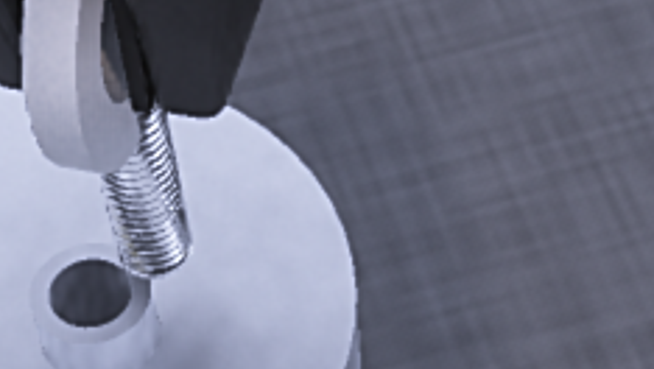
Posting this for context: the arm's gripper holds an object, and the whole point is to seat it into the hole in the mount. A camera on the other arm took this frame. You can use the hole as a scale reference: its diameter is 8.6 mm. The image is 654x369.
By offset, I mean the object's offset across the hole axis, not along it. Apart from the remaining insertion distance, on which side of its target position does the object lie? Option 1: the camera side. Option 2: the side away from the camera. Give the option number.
2
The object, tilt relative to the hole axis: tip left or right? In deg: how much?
Right, 1°
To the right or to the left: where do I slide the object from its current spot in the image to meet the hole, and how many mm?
To the left, 7.6 mm
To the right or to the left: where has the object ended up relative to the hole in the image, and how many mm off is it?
To the right, 7.6 mm
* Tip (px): [155, 250]
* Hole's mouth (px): [90, 292]
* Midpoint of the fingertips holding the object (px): [118, 70]
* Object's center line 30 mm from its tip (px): [112, 56]
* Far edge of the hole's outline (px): [82, 259]
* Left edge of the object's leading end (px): [119, 258]
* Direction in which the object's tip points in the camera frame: [0.00, 0.49, 0.87]
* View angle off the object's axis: 37°
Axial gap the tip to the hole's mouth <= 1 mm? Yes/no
Yes
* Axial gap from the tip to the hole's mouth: 0.2 mm
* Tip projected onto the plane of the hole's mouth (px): [156, 251]
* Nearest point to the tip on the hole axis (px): [89, 291]
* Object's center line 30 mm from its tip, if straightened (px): [115, 57]
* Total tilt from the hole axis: 1°
